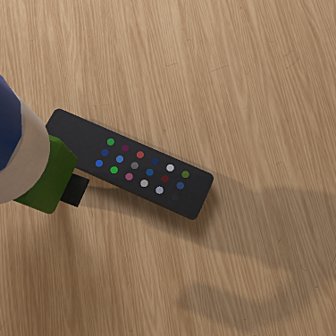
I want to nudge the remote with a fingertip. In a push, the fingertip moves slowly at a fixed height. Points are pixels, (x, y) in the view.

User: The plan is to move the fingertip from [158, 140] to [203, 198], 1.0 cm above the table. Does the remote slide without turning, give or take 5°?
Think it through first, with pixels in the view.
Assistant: In the view, it goes mostly down.
The center of mass is at [125, 163].
The push's line passes right of the center of mass.
Pushing down, right of the center of mass, turns it clockwise.
Answer: No
